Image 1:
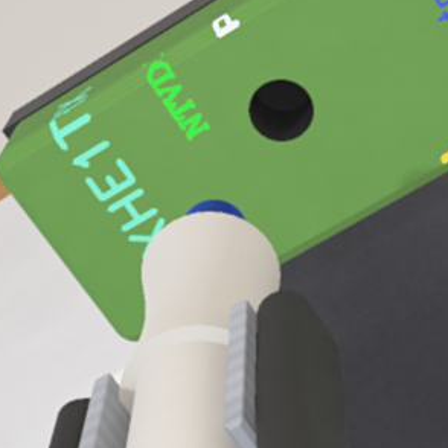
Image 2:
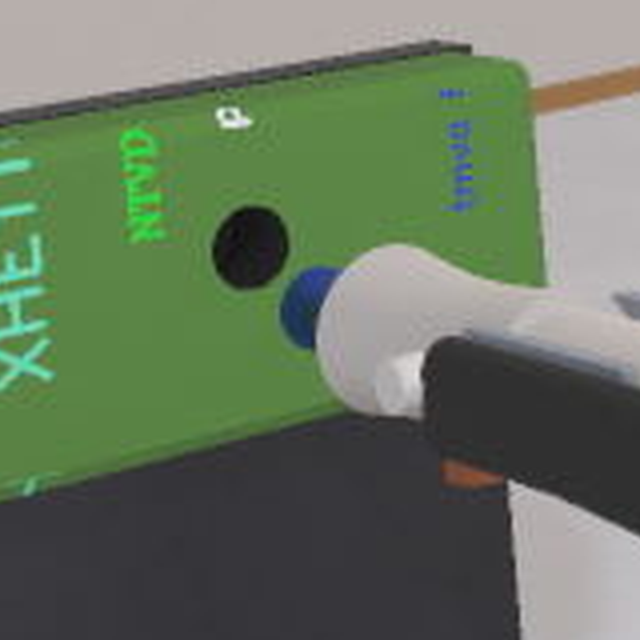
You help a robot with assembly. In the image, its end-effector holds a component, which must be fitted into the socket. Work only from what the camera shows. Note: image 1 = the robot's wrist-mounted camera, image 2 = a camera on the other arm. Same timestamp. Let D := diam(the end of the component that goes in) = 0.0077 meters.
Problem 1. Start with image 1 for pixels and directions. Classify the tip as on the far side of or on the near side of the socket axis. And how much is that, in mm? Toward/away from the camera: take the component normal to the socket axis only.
far side, 6 mm
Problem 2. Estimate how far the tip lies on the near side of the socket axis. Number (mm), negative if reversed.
-6
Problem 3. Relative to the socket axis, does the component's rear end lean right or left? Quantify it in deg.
right, 2°
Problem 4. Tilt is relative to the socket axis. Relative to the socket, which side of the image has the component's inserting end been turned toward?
Left
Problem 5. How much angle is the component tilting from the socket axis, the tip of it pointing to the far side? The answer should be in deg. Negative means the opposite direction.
1
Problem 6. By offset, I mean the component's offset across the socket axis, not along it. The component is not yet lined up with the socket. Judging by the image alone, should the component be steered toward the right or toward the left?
Toward the right
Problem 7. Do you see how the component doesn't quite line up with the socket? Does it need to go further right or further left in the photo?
It needs to go further right.
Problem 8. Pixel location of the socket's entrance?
x=281, y=110
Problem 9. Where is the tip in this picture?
x=214, y=228
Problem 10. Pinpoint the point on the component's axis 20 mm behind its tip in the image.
x=208, y=304
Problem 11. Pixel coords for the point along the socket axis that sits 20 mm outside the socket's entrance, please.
x=276, y=164
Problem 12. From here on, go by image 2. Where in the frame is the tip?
x=315, y=307
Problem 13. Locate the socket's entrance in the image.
x=251, y=248
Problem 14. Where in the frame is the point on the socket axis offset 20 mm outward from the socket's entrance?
x=346, y=274
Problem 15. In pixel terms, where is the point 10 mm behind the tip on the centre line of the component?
x=372, y=324
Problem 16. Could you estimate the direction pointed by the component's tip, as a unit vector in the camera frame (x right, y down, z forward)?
[-0.65, -0.04, 0.76]
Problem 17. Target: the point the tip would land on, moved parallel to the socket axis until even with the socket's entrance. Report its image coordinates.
x=176, y=265
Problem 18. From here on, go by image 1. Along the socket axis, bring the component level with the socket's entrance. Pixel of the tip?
x=229, y=142
